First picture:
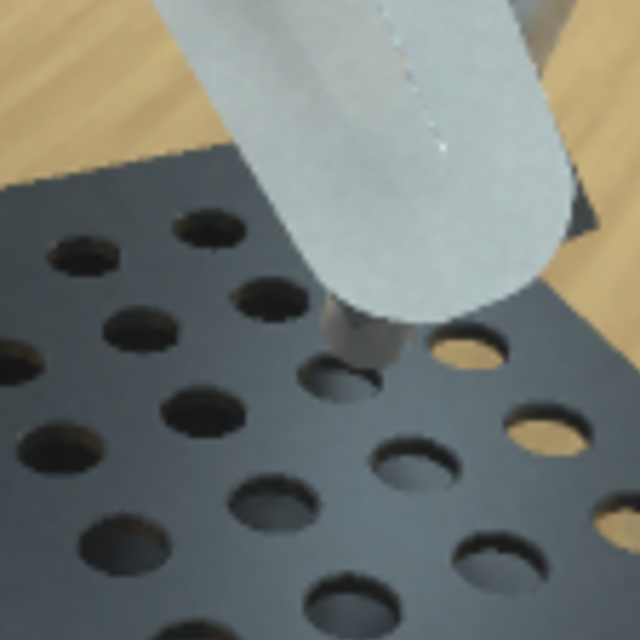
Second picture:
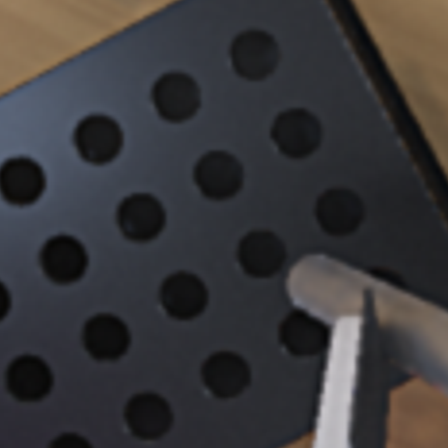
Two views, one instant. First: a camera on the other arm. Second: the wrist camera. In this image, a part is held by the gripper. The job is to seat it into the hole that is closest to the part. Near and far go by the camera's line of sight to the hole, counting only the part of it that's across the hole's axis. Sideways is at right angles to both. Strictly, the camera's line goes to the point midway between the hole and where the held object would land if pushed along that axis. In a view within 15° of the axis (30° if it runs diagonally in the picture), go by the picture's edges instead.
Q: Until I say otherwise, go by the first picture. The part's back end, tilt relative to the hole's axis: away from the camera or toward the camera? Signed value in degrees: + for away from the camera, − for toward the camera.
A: -32

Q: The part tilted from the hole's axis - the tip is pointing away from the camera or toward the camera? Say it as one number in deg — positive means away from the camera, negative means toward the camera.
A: 32

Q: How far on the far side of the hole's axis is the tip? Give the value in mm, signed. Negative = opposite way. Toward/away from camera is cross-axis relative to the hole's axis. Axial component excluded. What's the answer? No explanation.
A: -1.4

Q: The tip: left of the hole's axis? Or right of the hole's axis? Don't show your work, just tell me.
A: Left

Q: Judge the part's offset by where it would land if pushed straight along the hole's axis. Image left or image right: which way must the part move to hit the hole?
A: Image right
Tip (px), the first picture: (367, 325)
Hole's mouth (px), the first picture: (353, 606)
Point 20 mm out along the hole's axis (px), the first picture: (377, 387)
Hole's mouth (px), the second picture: (339, 213)
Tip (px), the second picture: (313, 281)
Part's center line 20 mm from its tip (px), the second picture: (387, 320)
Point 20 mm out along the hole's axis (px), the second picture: (311, 255)
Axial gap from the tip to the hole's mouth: 25.9 mm
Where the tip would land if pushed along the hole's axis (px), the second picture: (348, 222)
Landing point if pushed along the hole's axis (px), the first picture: (336, 617)

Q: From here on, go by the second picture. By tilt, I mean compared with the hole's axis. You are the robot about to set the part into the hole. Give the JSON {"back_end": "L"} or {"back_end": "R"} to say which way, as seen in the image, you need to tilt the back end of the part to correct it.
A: {"back_end": "L"}
